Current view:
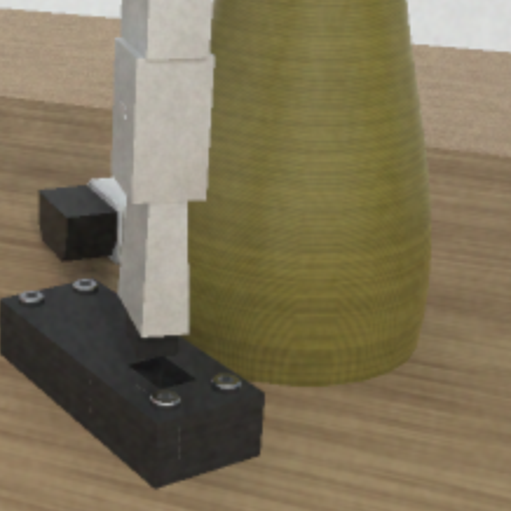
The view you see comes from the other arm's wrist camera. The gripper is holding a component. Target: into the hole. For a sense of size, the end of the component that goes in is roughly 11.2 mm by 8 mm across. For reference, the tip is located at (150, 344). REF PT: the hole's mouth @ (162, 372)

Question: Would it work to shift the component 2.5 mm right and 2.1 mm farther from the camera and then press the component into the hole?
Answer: No. Twist the component 20 deg counterclockwise, as seen from its tail end. Then make that move, and push it straight in.

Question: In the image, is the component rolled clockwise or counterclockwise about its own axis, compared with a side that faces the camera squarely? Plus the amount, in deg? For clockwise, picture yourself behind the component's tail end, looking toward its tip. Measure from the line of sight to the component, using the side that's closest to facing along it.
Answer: counterclockwise, 15 deg
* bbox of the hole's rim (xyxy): [127, 355, 197, 389]
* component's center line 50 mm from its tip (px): (160, 99)
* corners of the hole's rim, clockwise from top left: (127, 365), (163, 355), (197, 379), (160, 389)
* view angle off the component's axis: 64 deg
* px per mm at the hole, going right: 5.0
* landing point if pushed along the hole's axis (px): (149, 376)
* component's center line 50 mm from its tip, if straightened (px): (160, 99)
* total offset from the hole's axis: 3.3 mm
